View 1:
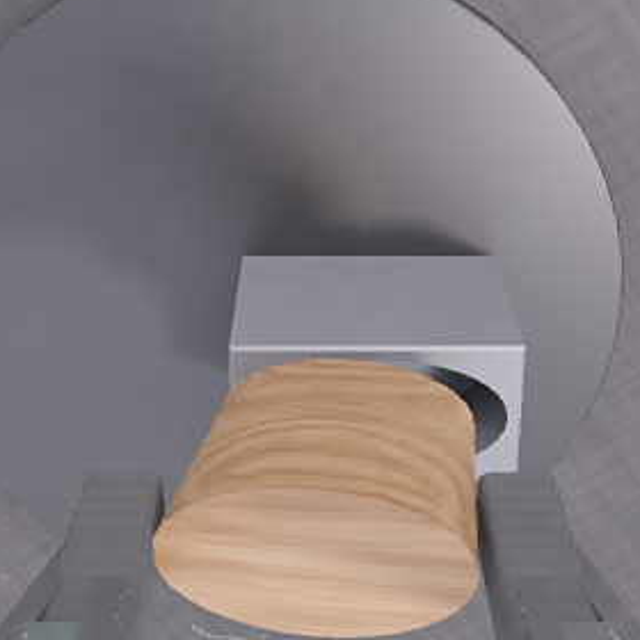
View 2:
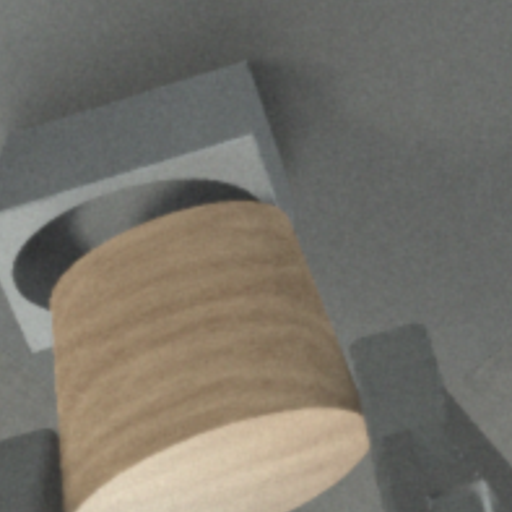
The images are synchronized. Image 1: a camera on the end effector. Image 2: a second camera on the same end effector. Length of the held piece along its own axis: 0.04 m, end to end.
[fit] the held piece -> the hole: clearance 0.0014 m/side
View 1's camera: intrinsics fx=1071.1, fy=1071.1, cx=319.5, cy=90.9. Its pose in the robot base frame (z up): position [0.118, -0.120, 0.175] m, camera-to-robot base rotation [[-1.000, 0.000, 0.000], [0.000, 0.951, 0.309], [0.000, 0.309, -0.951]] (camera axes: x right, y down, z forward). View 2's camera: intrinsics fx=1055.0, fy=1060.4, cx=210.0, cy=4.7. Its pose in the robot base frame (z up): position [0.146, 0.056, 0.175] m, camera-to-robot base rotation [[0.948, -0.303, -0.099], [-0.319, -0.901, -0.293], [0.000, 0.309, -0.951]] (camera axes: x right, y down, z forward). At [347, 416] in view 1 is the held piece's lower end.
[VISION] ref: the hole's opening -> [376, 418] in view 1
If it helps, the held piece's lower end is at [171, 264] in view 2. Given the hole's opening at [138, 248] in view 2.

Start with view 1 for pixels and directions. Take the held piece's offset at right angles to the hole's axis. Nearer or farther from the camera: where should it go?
farther

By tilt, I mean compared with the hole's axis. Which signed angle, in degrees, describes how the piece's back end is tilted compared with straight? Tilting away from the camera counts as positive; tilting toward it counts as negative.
-11°

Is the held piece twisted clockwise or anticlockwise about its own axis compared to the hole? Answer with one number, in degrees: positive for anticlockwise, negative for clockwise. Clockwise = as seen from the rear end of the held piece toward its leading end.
0

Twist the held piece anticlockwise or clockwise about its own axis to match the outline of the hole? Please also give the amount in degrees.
0°

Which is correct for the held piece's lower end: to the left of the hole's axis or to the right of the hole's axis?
Left

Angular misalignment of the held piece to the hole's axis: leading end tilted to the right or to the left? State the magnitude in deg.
7° right

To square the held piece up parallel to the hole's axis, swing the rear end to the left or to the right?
Right
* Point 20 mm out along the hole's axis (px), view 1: [383, 506]
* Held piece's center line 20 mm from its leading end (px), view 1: [331, 480]
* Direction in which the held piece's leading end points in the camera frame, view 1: [0.13, -0.12, 0.98]
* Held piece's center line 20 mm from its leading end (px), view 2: [193, 362]
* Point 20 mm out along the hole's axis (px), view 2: [128, 327]
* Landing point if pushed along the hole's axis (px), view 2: [172, 253]
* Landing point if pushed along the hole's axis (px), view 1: [346, 404]

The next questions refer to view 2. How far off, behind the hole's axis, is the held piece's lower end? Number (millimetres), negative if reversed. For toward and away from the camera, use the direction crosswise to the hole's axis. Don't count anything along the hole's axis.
0.4

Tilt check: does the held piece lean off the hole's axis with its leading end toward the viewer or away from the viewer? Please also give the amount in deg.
7° toward

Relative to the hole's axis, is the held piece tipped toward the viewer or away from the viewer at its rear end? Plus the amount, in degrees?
7° away
